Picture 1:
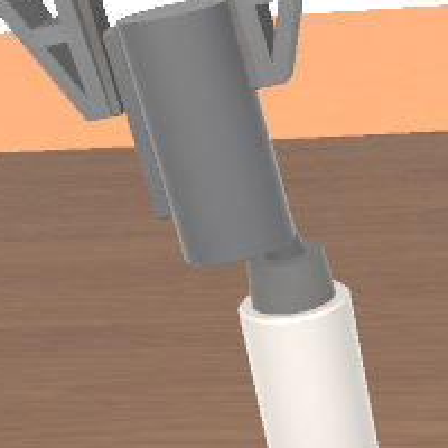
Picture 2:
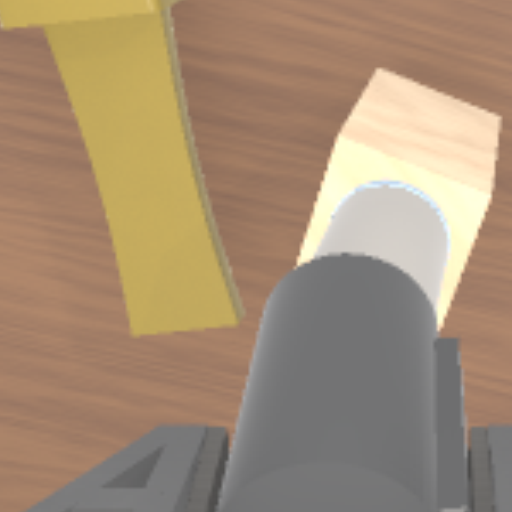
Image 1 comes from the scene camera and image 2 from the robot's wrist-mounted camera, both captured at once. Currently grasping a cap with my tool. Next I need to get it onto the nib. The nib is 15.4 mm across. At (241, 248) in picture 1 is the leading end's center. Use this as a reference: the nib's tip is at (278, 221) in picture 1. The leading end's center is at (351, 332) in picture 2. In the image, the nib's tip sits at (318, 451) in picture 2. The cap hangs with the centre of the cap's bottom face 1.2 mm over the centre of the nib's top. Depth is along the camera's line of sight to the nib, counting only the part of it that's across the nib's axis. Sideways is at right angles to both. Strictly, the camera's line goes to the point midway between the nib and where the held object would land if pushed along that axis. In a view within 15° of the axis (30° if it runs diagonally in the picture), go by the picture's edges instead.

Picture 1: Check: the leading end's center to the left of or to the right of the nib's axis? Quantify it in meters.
0.007 m left
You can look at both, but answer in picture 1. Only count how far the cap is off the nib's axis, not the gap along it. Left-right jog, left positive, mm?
-7 mm
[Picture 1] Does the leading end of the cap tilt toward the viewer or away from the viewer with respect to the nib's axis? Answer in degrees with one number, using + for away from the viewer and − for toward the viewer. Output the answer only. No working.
-5.7
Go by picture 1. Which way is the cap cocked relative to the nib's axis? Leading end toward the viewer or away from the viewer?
Toward
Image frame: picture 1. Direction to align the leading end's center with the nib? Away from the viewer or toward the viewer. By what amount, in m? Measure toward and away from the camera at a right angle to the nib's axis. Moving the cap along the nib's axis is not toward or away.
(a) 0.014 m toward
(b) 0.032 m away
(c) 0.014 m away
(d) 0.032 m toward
c
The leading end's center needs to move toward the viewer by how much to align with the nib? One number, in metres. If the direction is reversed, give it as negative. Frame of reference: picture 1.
-0.014
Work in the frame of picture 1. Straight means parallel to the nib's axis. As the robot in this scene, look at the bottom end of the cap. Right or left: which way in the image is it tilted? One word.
right
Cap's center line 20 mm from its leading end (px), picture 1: (209, 133)
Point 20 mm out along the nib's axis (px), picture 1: (256, 112)
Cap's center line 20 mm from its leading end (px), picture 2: (341, 428)
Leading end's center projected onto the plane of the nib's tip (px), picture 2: (352, 328)
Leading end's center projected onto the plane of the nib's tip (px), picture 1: (242, 255)
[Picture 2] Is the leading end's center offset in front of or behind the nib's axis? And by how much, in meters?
0.016 m in front
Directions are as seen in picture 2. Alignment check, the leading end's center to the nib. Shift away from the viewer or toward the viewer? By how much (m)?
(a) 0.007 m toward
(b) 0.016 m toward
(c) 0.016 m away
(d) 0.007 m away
c
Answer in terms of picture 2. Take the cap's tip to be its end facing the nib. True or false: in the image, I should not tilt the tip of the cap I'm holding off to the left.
True
